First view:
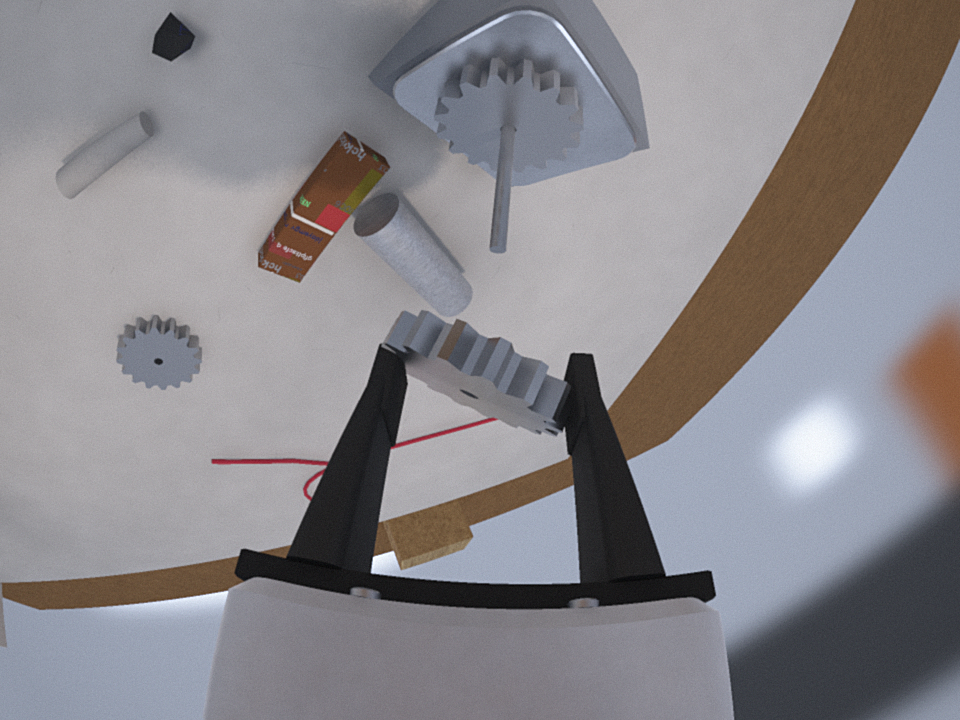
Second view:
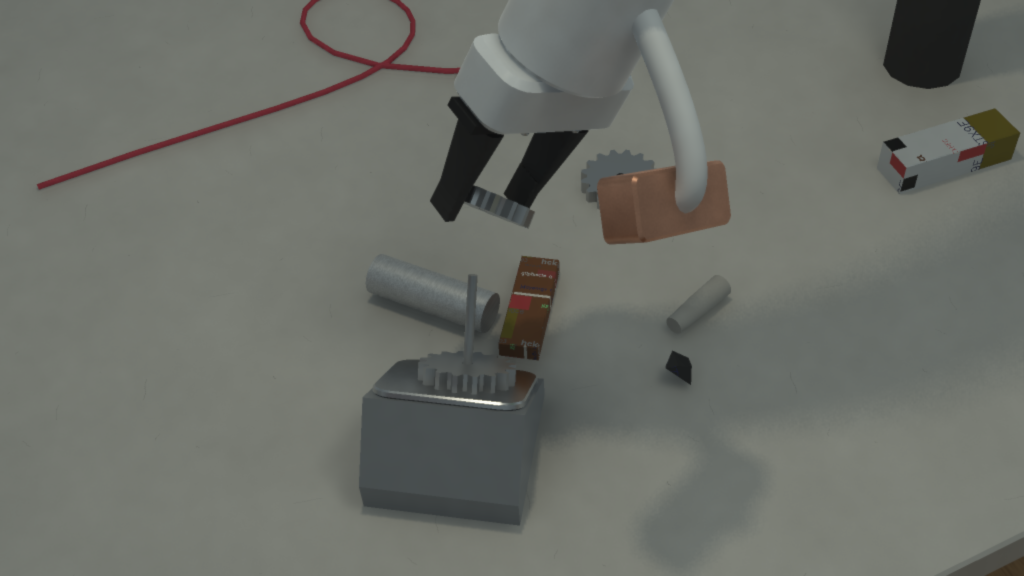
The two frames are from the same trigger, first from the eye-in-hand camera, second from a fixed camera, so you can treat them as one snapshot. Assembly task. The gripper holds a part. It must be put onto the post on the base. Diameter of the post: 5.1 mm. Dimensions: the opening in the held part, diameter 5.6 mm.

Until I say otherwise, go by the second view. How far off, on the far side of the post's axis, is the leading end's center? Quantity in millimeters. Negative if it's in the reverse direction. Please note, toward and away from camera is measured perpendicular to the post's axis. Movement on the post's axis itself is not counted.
-1.8

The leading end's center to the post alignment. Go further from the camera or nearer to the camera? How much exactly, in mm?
Further, 1.8 mm

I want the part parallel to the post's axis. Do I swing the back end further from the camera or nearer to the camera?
Nearer

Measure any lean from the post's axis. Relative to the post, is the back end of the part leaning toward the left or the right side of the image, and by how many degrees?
Toward the right side, 18.7 degrees

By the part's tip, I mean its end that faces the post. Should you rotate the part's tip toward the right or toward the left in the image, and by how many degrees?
Toward the right, 18.7°

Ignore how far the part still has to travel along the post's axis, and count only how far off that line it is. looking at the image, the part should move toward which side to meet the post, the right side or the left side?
the left side
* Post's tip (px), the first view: (497, 249)
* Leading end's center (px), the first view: (483, 363)
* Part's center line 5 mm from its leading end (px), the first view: (476, 379)
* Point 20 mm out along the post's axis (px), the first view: (492, 313)
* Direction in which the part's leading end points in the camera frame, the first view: [0.42, -0.86, 0.28]
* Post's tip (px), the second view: (472, 274)
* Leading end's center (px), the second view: (482, 209)
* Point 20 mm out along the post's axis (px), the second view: (475, 237)
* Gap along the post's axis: 35.3 mm
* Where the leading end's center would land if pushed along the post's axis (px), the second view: (478, 275)
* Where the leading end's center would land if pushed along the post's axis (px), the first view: (494, 244)

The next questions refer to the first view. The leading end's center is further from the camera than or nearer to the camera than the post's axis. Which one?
Nearer

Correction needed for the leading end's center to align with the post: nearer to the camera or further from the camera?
Further
